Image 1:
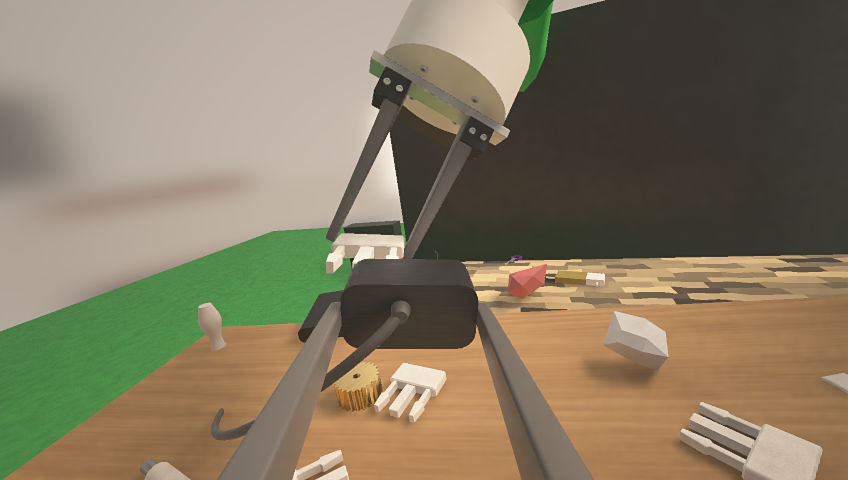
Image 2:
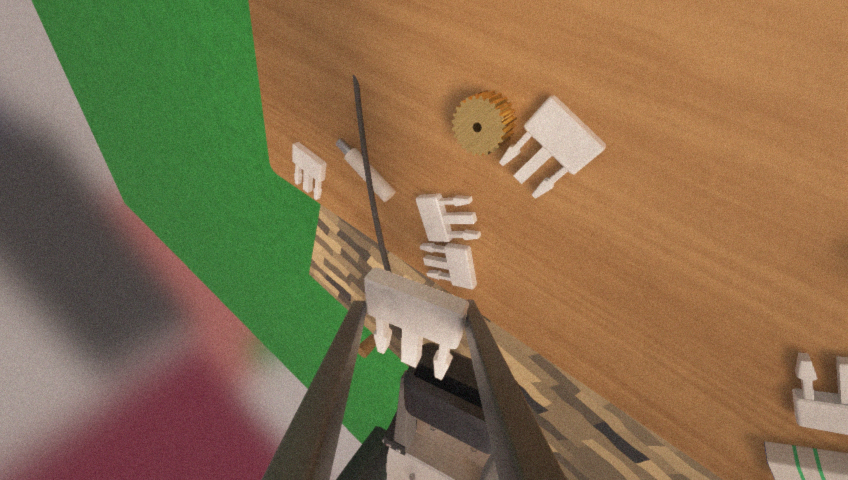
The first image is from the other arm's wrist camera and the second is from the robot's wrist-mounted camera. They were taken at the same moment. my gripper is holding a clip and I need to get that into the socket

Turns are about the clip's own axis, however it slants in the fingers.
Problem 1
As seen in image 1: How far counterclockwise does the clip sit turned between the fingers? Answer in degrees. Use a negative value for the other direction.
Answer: 25
